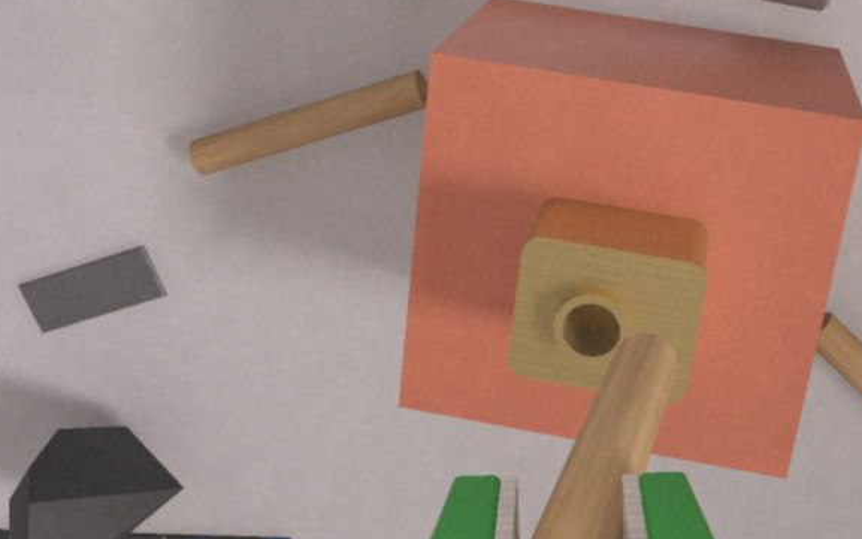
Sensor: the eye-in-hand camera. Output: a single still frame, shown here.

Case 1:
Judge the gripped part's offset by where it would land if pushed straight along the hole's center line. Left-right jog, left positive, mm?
9.6 mm

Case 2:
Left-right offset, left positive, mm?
-9.6 mm

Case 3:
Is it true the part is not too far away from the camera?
Yes

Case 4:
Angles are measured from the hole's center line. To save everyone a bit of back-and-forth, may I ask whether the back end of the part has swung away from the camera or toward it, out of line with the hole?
Toward

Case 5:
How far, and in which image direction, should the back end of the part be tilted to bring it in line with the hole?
5° to the right
